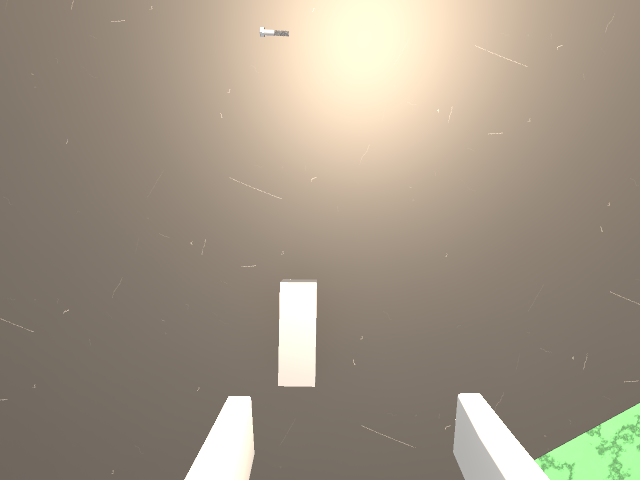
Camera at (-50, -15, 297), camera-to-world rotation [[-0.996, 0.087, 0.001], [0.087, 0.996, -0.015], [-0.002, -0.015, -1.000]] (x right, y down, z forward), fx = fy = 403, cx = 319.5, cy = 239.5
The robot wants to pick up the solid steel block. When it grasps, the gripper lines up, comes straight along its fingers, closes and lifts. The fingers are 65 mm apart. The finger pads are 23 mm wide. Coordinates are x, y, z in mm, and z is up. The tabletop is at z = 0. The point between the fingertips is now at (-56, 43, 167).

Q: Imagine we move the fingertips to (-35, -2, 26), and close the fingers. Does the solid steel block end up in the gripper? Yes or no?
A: No
